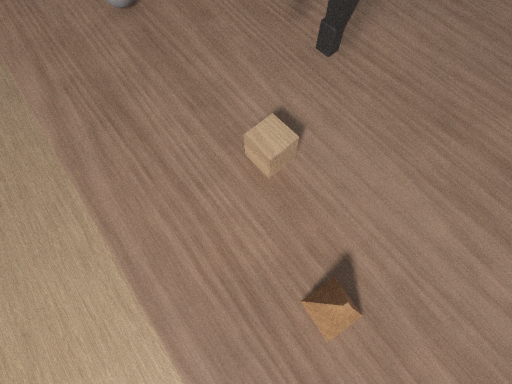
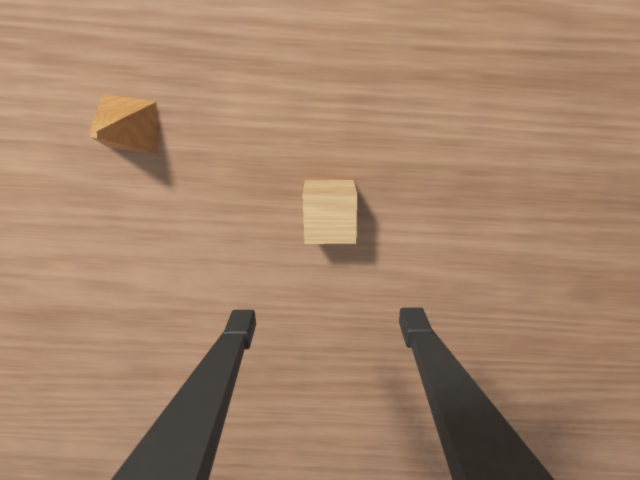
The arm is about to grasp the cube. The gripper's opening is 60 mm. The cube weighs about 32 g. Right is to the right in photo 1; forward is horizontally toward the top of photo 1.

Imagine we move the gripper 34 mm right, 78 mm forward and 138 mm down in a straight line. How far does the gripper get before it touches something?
All the way
